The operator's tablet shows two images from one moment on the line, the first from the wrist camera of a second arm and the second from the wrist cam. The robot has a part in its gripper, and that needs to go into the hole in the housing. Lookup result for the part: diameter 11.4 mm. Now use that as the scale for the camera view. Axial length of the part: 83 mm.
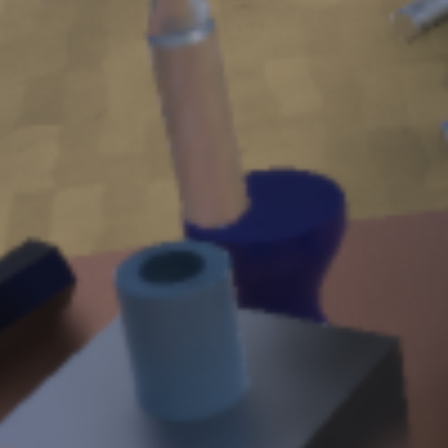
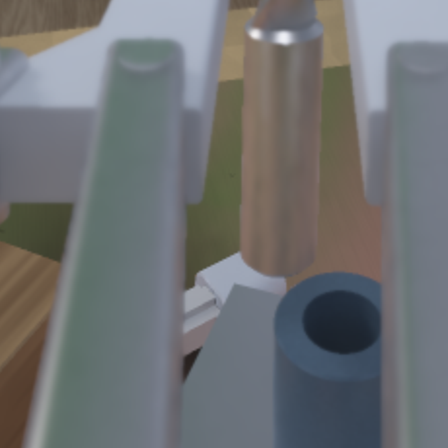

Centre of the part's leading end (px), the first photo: (216, 213)
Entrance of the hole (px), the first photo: (171, 267)
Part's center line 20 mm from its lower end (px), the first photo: (197, 113)
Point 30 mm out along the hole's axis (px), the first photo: (146, 113)
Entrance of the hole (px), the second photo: (342, 321)
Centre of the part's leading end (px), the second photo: (278, 257)
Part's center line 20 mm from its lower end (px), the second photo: (281, 131)
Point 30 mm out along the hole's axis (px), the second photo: (347, 146)
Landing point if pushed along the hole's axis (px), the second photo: (277, 318)
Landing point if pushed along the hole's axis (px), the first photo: (224, 267)
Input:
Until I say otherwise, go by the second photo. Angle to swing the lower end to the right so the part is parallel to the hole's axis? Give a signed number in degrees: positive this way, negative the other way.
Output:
1
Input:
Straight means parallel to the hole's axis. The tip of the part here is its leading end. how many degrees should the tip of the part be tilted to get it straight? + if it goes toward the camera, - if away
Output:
-6°
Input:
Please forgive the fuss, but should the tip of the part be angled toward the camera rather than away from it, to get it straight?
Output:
No
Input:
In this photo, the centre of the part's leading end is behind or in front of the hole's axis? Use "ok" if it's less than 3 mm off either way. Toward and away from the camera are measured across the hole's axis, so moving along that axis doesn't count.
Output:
ok
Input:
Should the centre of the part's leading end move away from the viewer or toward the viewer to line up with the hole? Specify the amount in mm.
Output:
0.0 mm
